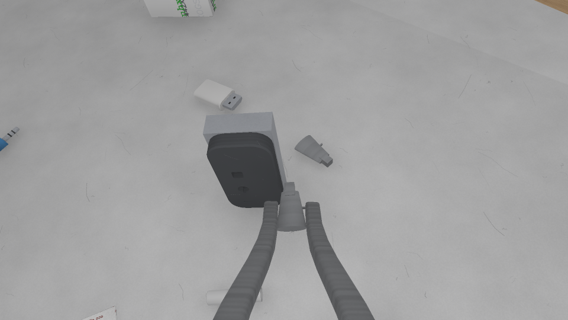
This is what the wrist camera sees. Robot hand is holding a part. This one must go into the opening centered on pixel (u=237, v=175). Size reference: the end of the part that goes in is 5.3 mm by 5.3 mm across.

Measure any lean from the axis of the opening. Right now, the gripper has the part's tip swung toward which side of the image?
Left
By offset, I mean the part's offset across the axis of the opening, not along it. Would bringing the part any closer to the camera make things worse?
No
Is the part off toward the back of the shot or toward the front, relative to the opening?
Toward the back
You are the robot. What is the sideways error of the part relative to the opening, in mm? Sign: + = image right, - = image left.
+28 mm
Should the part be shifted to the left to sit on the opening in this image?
Yes
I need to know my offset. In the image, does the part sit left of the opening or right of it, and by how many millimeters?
Right of it, 28 mm
